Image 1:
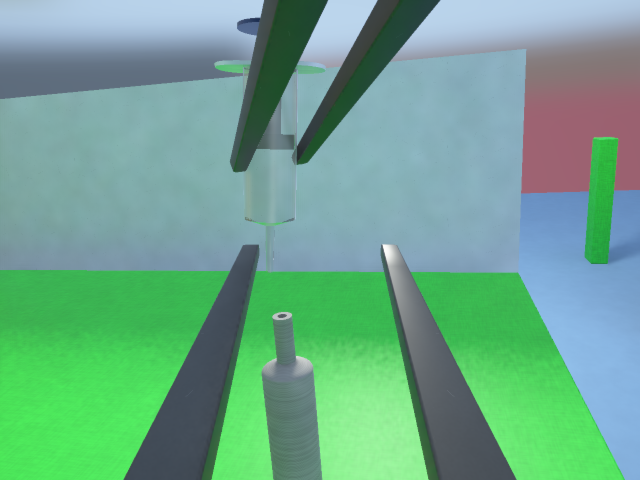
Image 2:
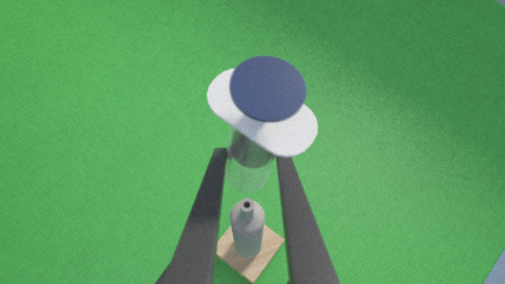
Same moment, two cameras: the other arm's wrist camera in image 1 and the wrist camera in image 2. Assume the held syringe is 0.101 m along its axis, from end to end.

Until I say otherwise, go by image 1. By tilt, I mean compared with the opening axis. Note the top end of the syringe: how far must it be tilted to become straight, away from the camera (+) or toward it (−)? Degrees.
-2.3°
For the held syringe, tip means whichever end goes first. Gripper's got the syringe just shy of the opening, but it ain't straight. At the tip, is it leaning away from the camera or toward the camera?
Toward
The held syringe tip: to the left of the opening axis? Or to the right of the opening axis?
left
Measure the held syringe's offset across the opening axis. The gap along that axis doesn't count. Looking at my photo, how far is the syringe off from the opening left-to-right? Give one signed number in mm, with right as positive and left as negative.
-3.5 mm
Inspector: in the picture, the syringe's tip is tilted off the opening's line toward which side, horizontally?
Left
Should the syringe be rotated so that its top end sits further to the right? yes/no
no
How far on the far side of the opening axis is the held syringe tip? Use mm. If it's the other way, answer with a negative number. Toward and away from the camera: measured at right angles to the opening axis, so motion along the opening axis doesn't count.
+1.9
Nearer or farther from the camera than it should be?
farther
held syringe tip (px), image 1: x=269, y=271
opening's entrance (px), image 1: x=282, y=315
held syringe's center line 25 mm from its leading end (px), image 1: x=269, y=215
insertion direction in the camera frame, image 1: [0.07, 0.97, 0.25]
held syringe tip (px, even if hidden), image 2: x=242, y=188
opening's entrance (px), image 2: x=246, y=204
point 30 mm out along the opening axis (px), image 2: x=246, y=187
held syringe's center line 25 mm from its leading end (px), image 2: x=246, y=171
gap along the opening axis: 20.6 mm
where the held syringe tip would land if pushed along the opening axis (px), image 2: x=242, y=199
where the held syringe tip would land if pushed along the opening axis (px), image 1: x=274, y=315
